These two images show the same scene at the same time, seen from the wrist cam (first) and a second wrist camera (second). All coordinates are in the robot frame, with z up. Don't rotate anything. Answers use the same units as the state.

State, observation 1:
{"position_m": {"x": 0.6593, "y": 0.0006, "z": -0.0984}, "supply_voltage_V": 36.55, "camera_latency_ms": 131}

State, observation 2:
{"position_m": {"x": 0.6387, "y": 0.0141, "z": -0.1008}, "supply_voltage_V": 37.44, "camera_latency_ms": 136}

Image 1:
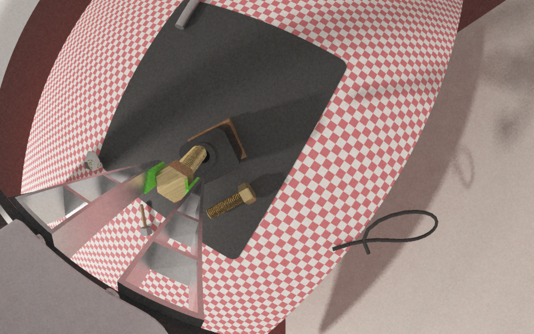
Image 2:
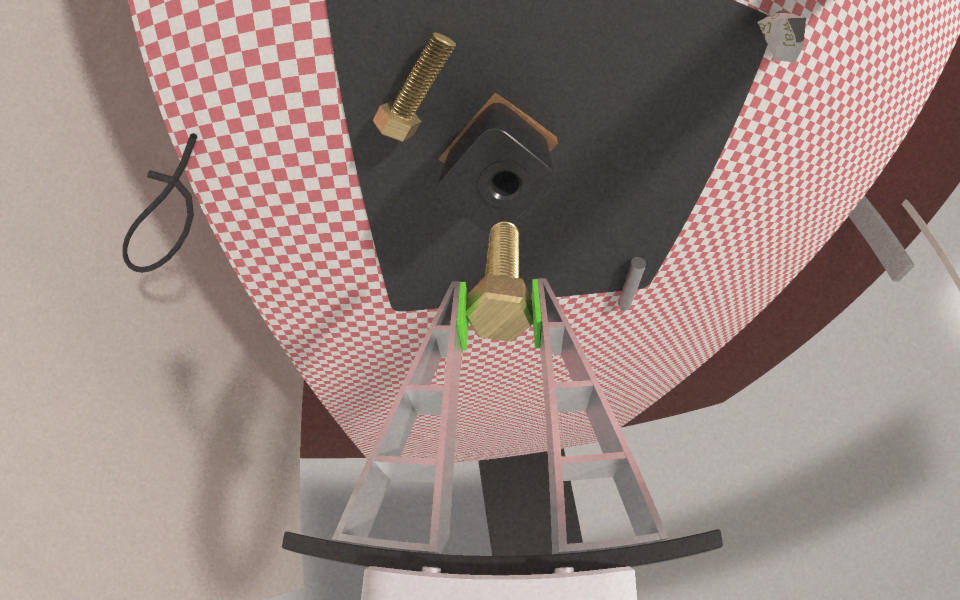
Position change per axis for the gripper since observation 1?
{"x": -0.0206, "y": 0.0135, "z": -0.0024}
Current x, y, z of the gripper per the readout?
{"x": 0.6387, "y": 0.0141, "z": -0.1008}
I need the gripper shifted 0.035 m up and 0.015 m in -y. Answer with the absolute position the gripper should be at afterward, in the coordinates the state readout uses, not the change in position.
{"x": 0.6387, "y": -0.0009, "z": -0.0658}
